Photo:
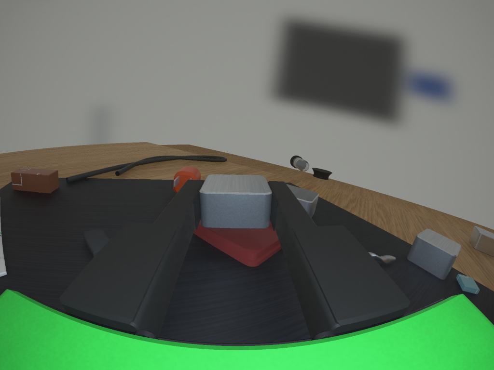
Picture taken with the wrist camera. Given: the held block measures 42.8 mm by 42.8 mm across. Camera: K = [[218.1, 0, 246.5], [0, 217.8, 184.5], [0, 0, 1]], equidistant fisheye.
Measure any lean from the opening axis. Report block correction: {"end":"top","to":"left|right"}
{"end":"top","to":"right"}
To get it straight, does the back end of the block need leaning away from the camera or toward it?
Away from the camera
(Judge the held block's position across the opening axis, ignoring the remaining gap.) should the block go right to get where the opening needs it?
yes
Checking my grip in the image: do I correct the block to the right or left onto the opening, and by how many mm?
Right, 9 mm
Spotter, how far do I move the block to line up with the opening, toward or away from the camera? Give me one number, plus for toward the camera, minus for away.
-4 mm
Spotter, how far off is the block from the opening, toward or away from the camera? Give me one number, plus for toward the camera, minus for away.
+4 mm
